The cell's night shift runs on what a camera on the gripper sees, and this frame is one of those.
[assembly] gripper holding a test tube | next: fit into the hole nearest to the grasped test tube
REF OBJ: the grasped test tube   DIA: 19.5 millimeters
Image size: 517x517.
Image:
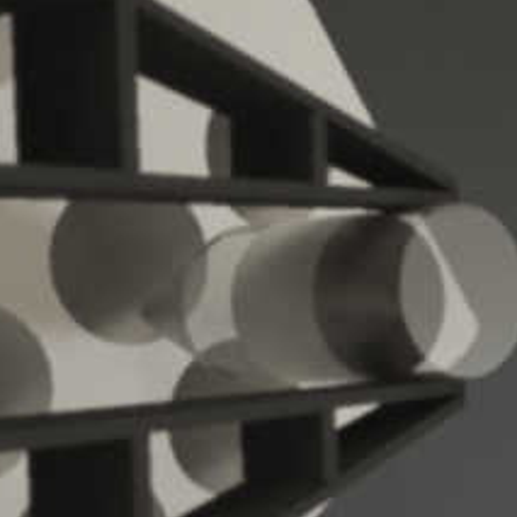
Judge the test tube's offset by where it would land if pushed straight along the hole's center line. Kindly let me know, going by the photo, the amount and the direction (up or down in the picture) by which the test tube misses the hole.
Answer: Down, 6.5 mm

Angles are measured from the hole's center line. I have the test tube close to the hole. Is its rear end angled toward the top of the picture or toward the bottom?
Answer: Top

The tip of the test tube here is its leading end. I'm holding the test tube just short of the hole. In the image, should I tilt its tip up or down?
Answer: Up

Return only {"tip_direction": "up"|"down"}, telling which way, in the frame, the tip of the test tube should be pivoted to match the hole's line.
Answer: {"tip_direction": "up"}

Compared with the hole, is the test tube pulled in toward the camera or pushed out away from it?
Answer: Pushed out

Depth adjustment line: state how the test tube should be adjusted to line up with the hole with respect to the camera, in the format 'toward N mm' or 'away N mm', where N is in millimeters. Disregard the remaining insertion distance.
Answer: toward 2.3 mm

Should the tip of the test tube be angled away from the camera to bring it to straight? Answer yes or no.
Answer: no
